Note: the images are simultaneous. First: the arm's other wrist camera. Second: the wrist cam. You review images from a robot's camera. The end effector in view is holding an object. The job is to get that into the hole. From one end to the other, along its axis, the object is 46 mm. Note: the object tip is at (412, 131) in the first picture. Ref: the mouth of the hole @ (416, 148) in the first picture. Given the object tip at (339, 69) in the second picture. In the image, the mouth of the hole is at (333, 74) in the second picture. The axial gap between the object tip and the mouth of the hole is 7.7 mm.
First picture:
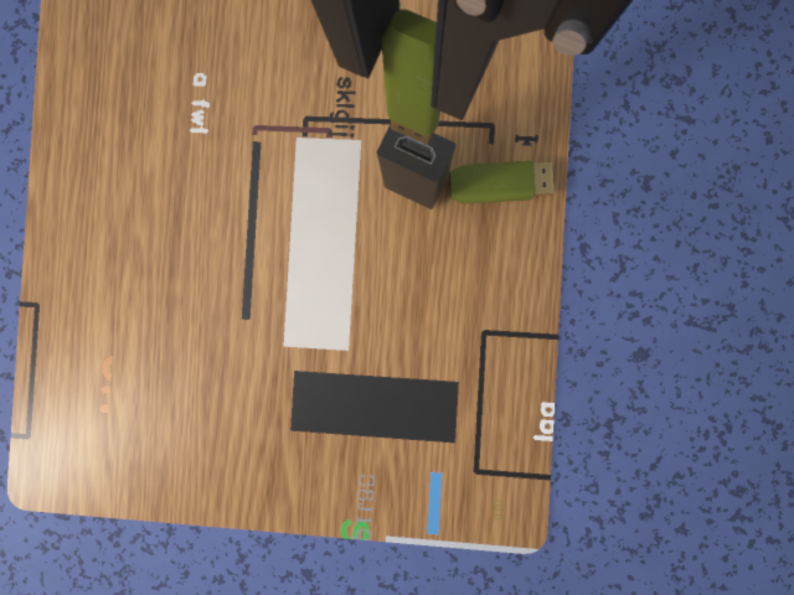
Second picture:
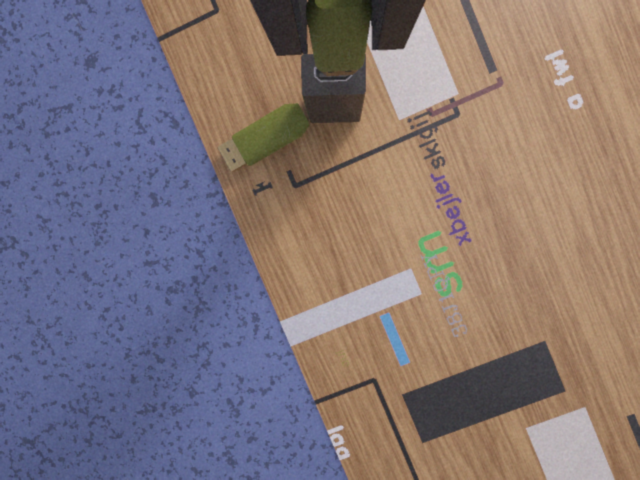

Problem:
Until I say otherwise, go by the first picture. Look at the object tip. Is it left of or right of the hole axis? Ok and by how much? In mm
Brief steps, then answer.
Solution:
Tip at (412, 131), hole at (416, 148)
Gap along the axis ≈ 7.7 mm
Pushed straight in, it lands at (412, 141)
Its miss has a component of 4.1 px left
Scale that way ≈ 2.71 px/mm
Offset = 4.1 / 2.71 = 1.5 mm
=> Left, 1.5 mm
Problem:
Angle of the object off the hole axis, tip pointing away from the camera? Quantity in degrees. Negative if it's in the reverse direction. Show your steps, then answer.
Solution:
Tip at (412, 131)
30 mm back along its center line: (414, 74)
If it were straight, that would be at (412, 79)
The difference has a component of 5.1 px farther from the camera
At about 3.7 px/mm, that's 5.1 / 3.7 = 1.4 mm
Its back end leans asin(1.4 / 30) = 3° that way, so its tip points closer to the camera
=> -3
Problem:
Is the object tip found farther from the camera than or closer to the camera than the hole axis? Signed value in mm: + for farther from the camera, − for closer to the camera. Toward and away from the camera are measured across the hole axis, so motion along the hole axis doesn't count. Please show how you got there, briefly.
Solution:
The first picture: tip at (412, 131), hole at (416, 148)
The second picture: tip at (339, 69), hole at (333, 74)
Let g be the gap along the axis, d the offset away from the first picture's camera, and s the offset to the right in the first picture
s ≈ -1.5 mm
In the first picture it looks 5.4 mm out along the axis: 0.39 g + 0.92 d + 0.01 s = 5.4
In the second picture it looks 1.3 mm out along the axis: 0.39 g - 0.85 d - 0.35 s = 1.3
Solving: g = 7.7 mm, d = 2.6 mm
=> 2.6
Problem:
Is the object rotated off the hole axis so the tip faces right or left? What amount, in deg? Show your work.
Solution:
Tip at (412, 131)
30 mm back along its center line: (414, 74)
If it were straight, that would be at (412, 79)
The difference has a component of 2.4 px right
At about 3.73 px/mm, that's 2.4 / 3.73 = 0.6 mm
Its back end leans asin(0.6 / 30) = 1° that way, so its tip points left
=> Left, 1°
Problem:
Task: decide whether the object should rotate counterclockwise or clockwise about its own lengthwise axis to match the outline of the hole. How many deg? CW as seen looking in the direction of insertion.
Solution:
Clockwise, 1°
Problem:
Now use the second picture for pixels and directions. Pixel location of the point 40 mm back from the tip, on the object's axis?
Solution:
(338, 9)
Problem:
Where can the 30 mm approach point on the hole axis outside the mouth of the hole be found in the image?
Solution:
(331, 32)
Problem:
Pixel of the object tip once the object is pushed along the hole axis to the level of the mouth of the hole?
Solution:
(339, 78)
